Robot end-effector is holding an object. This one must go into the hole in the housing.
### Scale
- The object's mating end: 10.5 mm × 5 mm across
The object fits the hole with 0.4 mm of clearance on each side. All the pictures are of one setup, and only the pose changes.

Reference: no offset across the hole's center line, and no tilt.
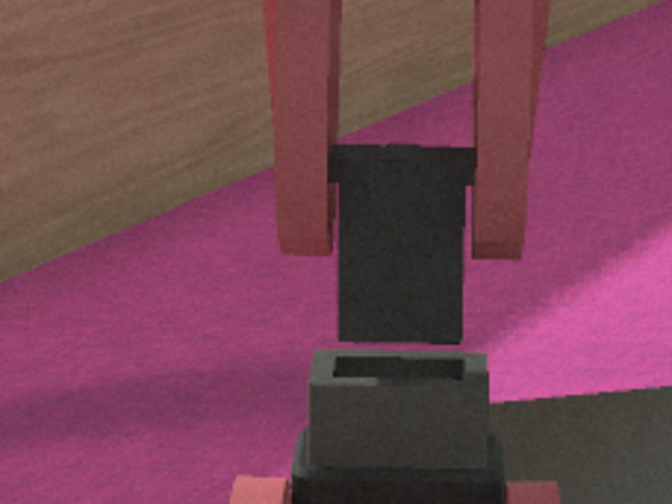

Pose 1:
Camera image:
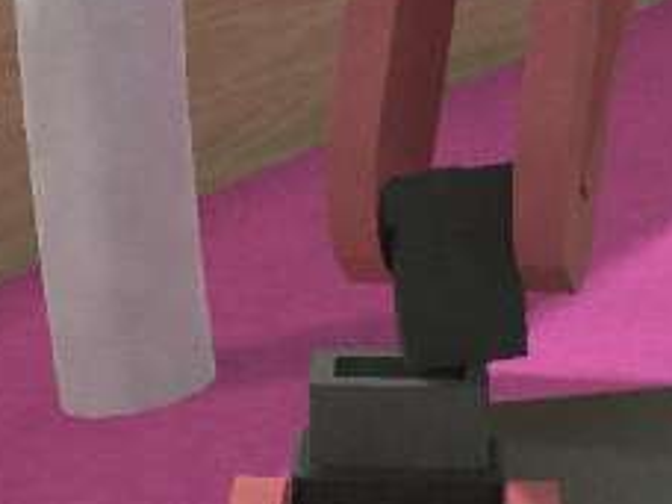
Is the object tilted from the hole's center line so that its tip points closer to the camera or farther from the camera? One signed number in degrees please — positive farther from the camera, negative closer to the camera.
8

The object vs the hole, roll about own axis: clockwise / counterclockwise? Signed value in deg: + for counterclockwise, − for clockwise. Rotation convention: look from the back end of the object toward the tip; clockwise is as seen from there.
10
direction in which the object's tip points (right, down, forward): [0.06, 0.87, 0.49]

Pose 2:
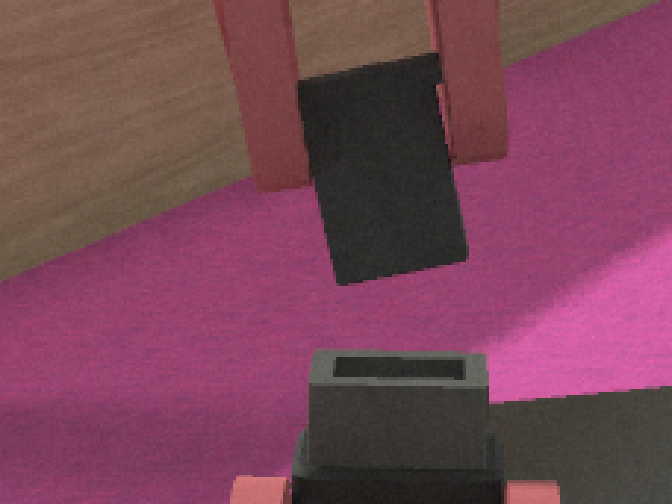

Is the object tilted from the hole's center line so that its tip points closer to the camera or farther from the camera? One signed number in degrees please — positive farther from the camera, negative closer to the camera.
-5

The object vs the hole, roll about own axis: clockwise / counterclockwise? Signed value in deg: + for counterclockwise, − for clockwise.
-1
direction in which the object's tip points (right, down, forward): [0.20, 0.94, 0.28]

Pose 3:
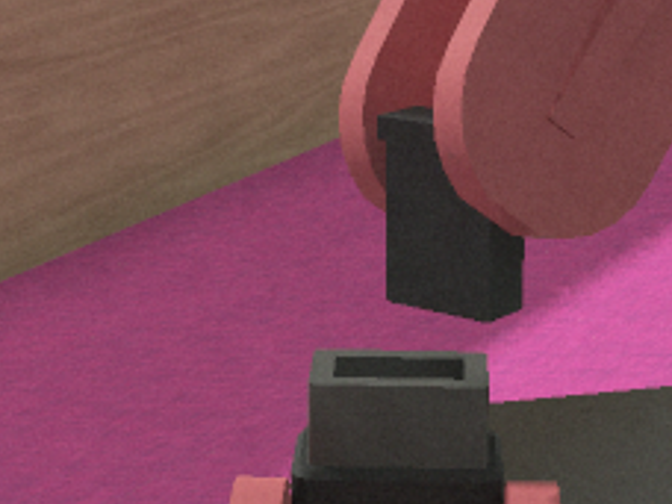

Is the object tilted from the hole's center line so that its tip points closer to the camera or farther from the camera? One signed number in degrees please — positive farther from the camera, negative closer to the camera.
0

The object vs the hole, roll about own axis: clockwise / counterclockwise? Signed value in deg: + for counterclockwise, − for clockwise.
-36
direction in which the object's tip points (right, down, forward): [-0.01, 0.93, 0.36]

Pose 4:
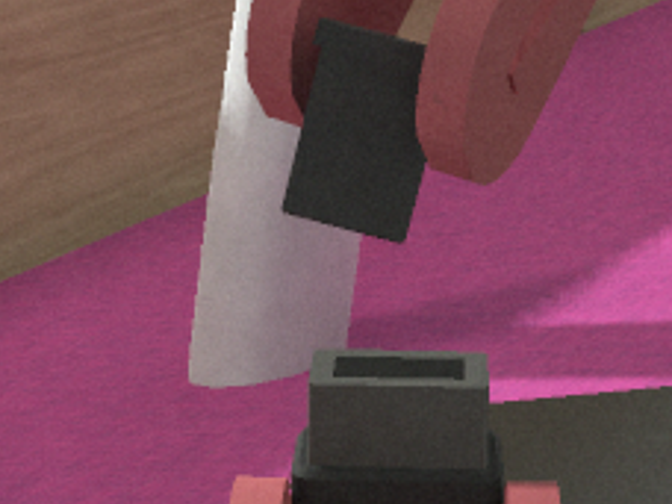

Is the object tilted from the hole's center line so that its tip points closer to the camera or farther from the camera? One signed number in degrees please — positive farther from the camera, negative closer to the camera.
-6

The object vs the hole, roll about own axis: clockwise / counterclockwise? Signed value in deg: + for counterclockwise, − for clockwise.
1
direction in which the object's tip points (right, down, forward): [-0.26, 0.93, 0.24]

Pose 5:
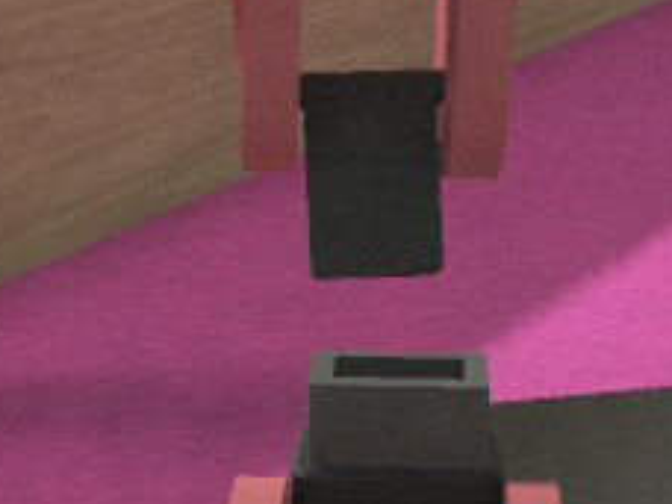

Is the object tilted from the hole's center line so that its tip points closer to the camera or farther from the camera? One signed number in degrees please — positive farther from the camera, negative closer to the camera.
-20

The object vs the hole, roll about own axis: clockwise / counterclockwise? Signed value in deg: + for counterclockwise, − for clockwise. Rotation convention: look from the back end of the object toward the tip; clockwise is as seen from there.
4
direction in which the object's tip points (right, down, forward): [0.04, 1.00, 0.01]

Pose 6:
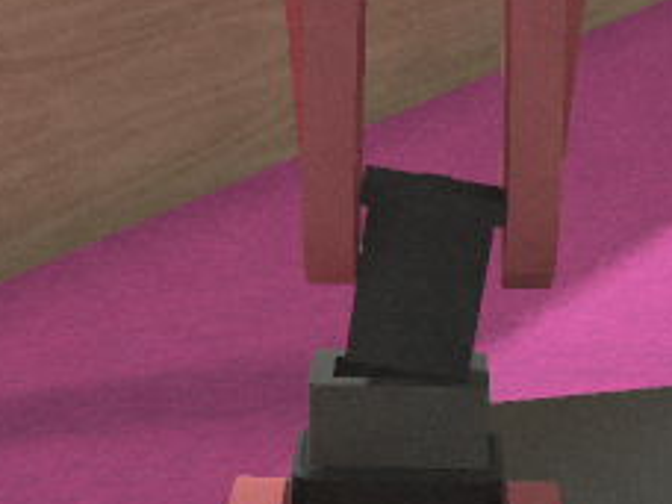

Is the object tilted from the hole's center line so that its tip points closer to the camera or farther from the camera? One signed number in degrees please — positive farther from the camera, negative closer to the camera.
1

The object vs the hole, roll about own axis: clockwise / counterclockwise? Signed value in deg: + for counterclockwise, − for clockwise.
-2
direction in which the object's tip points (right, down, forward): [-0.16, 0.91, 0.37]

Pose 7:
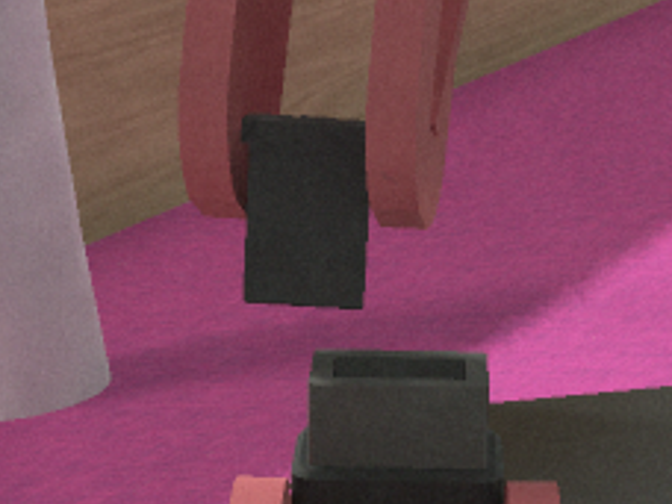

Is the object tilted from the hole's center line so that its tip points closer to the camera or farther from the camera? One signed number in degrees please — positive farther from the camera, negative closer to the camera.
-5

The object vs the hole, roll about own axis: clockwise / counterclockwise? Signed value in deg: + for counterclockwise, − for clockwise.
2
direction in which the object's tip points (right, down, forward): [-0.07, 0.96, 0.27]
